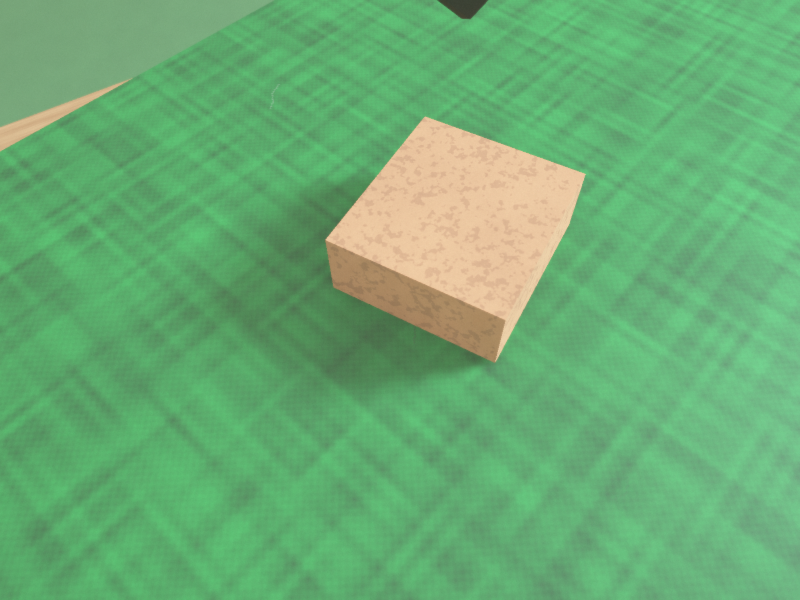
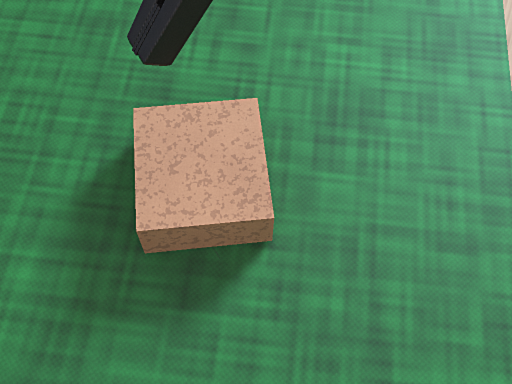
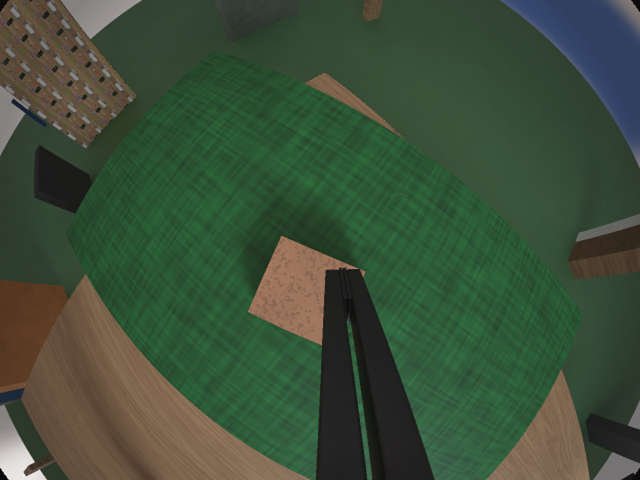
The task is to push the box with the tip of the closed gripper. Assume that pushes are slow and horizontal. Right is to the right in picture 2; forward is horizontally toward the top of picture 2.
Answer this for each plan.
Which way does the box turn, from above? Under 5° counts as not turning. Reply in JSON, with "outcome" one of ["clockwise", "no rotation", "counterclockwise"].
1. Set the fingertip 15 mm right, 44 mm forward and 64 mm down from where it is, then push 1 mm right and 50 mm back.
{"outcome": "no rotation"}
